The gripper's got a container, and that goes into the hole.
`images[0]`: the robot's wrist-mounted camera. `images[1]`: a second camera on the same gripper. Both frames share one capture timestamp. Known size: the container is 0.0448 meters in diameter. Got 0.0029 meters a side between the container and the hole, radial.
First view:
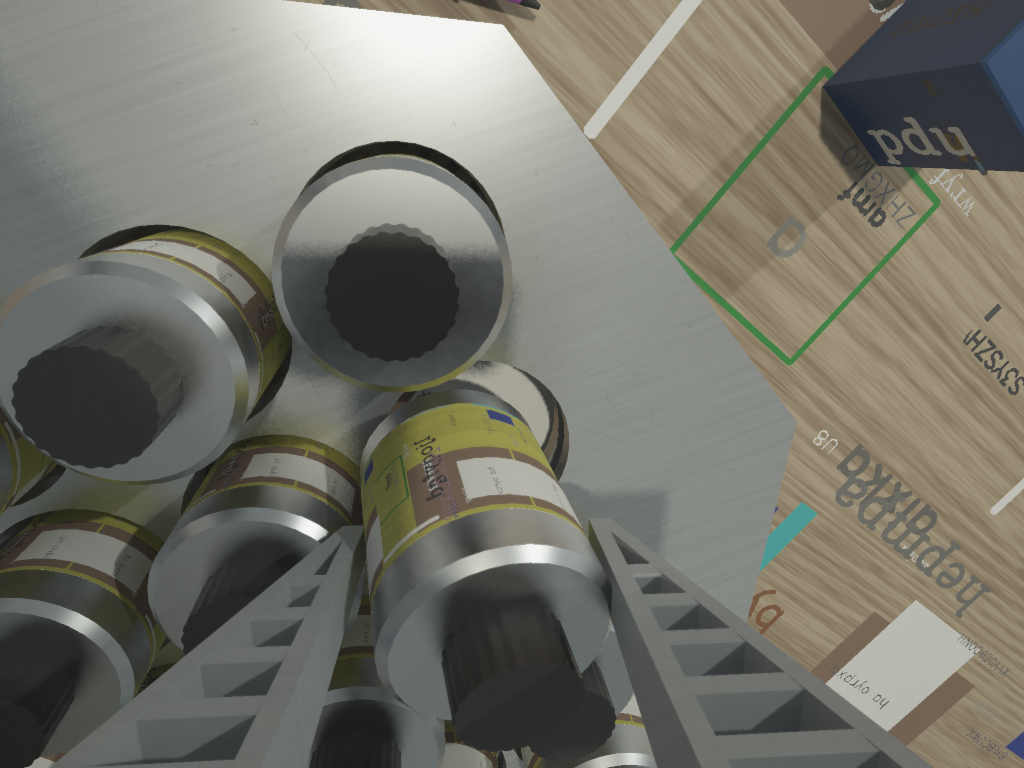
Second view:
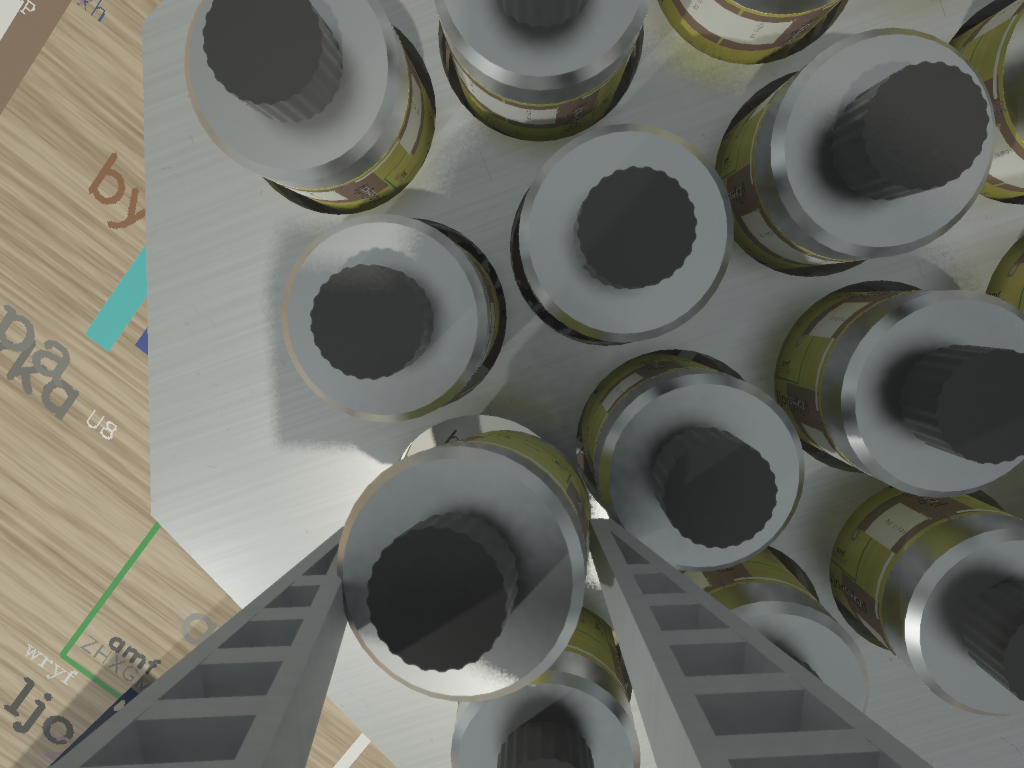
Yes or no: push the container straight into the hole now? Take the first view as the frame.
No. Swing the container's back end 6 degrees left and 9 degrees to the near side, pivoting on its leading end. Move the container 7.5 mm right. Then slide it straight in.
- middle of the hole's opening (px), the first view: (476, 450)
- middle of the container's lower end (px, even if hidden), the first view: (449, 462)
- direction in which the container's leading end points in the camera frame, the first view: [-0.25, -0.48, 0.84]
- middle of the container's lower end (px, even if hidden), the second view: (505, 514)
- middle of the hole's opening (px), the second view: (479, 506)
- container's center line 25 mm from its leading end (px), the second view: (488, 535)
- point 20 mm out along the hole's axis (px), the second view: (472, 533)
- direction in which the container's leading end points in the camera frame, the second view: [0.15, 0.02, 0.99]
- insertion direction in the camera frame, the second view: [0.03, -0.13, 0.99]
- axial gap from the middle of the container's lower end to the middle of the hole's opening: 6.1 mm
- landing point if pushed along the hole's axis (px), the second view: (506, 507)
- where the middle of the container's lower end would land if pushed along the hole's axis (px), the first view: (448, 451)
